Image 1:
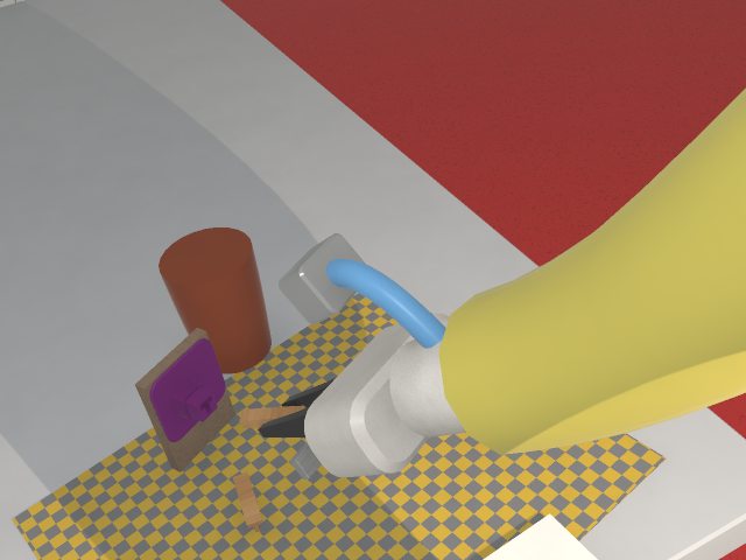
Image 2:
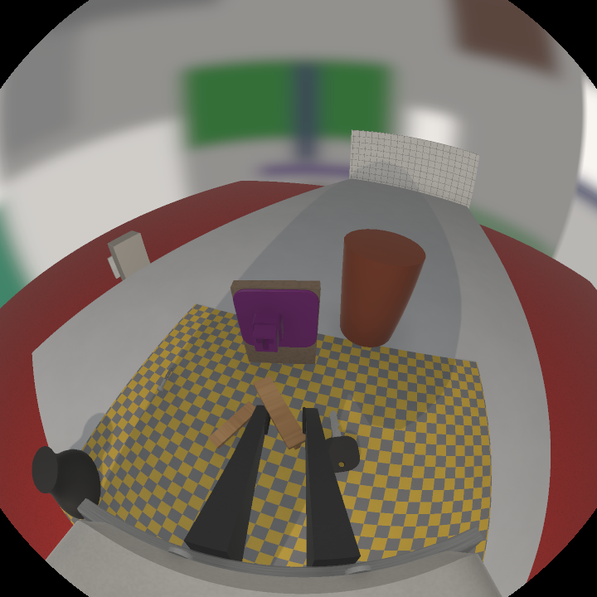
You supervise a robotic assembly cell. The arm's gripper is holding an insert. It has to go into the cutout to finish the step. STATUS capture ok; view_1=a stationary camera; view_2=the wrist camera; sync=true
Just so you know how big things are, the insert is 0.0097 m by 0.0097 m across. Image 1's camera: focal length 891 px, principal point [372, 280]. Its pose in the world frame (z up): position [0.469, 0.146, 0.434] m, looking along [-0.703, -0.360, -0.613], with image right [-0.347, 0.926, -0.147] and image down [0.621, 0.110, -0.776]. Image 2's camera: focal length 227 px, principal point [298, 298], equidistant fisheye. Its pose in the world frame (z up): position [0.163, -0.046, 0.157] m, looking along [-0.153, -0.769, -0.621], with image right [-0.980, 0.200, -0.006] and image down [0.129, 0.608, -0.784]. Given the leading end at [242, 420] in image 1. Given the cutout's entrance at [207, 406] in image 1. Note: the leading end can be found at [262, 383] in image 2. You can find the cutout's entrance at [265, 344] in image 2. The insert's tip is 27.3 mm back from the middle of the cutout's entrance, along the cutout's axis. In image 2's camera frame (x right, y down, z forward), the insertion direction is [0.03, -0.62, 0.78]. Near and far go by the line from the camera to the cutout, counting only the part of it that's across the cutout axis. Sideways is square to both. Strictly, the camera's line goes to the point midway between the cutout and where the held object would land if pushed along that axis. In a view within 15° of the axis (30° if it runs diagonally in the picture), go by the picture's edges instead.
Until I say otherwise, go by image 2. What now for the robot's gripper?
Swing the insert's tail end 30° left and 7° away from the camera, pivoting on its leading end. Turn it 2° counterclockwise, as seen from its tail end. Shift the insert 2 mm left and 1 mm towards the camera. Then slide it straight in.
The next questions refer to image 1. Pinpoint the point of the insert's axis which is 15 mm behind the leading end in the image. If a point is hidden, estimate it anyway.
[266, 419]
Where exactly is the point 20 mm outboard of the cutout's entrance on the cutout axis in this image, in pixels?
[231, 417]
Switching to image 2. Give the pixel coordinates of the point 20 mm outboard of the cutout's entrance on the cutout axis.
[260, 371]
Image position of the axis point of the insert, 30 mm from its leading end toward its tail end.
[288, 429]
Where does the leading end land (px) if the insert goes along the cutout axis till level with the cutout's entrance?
[268, 345]
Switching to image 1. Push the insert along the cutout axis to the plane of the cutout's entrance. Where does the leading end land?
[209, 406]
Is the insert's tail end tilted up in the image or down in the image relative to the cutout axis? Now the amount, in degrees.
up, 26°
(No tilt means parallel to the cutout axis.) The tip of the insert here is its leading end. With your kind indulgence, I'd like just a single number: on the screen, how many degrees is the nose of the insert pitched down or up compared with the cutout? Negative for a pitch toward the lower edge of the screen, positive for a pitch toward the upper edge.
-26°
